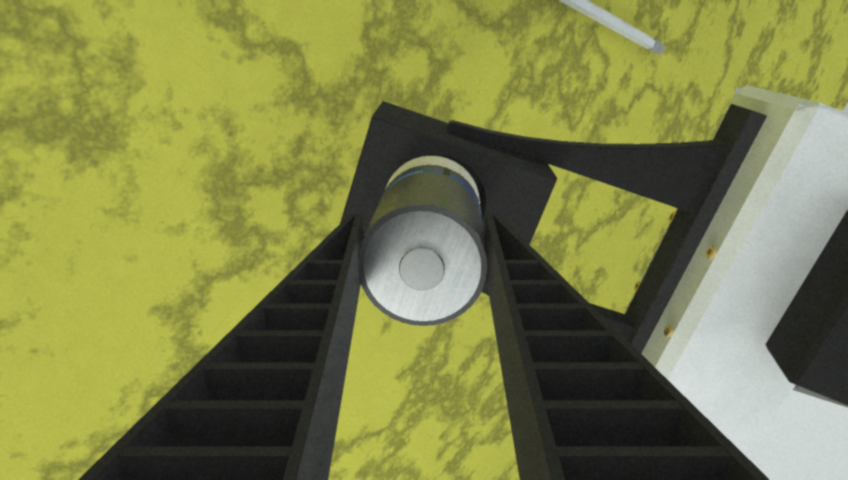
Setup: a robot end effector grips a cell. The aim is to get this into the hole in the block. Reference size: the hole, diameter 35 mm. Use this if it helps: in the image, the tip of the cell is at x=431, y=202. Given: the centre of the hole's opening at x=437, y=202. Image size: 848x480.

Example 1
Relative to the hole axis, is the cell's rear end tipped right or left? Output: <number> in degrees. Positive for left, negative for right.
+1
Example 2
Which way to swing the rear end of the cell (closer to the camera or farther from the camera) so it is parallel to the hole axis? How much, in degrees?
Farther, 1°
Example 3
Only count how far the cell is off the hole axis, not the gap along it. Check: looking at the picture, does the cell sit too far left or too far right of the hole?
Too far left
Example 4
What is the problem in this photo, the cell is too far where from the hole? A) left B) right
A
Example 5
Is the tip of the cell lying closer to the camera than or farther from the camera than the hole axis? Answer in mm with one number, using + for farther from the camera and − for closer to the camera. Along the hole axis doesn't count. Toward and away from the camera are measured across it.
-2.6
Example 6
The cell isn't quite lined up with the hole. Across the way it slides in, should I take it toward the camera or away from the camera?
away
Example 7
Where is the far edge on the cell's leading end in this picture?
x=428, y=247
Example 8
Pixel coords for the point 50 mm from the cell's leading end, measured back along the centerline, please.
x=424, y=252
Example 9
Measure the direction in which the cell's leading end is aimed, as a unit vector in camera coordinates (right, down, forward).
[0.05, -0.33, 0.94]
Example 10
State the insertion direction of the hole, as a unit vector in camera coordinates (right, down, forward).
[0.04, -0.35, 0.94]
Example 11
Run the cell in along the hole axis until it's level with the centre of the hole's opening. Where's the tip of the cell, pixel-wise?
x=432, y=195
